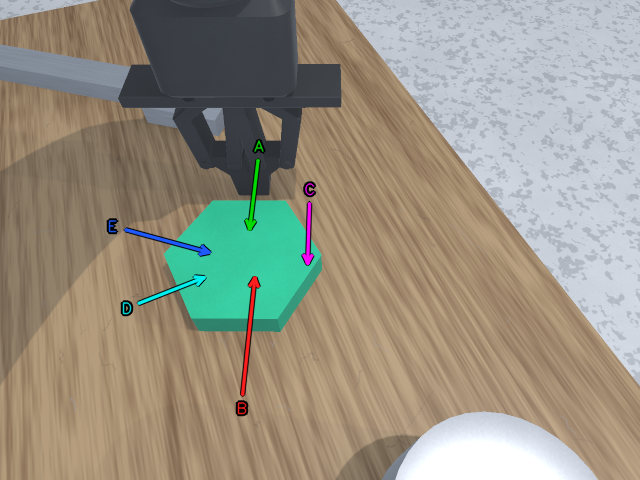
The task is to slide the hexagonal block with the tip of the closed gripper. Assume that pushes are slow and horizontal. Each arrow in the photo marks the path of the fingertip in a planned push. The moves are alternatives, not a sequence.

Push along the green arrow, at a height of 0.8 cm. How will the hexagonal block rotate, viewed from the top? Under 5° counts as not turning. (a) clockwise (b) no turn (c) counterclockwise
b

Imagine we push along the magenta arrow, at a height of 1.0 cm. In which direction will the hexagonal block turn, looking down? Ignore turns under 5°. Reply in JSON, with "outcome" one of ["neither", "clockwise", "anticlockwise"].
{"outcome": "clockwise"}
